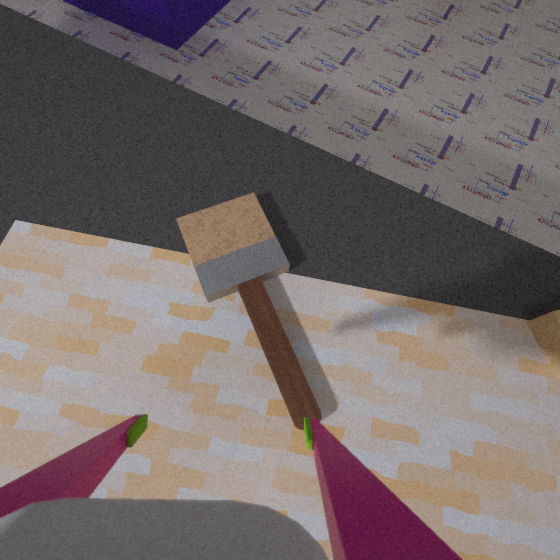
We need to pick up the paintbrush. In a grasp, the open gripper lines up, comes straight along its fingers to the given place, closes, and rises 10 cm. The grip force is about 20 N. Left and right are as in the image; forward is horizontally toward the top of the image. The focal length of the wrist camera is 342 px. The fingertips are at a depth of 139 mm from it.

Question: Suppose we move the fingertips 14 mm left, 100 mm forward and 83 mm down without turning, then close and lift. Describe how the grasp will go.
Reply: It's held firmly, and lifts cleanly.
